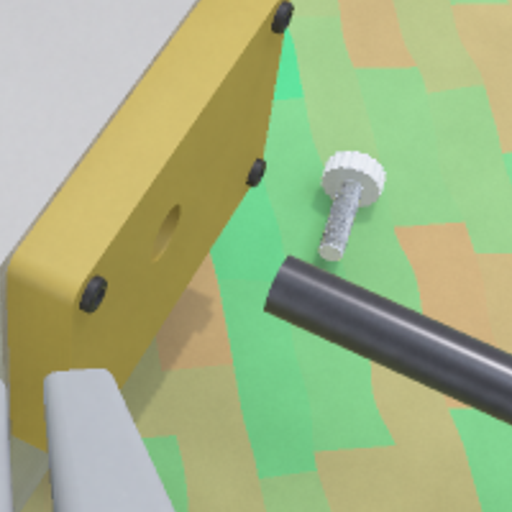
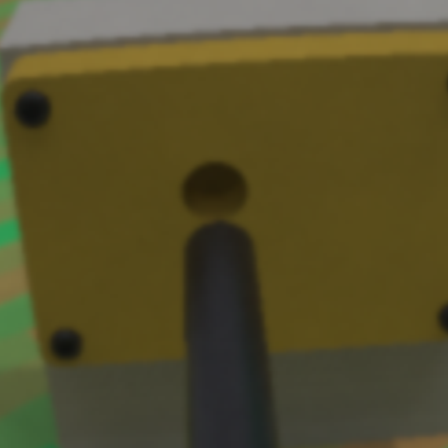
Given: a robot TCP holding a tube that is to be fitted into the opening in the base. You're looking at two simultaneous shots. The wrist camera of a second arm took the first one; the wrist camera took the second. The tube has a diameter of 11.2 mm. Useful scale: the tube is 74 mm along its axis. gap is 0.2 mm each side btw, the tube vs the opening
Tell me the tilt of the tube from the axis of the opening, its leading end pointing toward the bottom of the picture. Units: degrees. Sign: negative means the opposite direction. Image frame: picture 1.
0
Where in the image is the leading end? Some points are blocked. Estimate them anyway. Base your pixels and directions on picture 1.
[277, 283]
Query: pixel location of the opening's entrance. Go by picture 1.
[166, 233]
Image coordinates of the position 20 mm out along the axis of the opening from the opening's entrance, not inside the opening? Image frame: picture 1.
[264, 278]
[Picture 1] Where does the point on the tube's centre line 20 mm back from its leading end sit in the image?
[380, 330]
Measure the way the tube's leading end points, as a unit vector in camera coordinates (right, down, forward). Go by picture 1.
[-0.88, -0.40, 0.26]
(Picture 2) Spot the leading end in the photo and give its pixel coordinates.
[219, 253]
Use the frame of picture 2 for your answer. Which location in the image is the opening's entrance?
[214, 192]
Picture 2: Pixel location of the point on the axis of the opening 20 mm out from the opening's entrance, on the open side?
[218, 245]
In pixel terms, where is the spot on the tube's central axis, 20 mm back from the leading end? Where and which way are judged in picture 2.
[224, 320]
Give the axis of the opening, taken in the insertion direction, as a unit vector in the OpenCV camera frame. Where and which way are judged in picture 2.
[-0.10, -0.54, 0.84]
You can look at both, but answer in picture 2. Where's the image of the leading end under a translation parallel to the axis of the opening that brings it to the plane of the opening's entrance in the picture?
[215, 192]
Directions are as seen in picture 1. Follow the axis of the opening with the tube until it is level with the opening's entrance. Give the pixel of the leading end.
[166, 232]
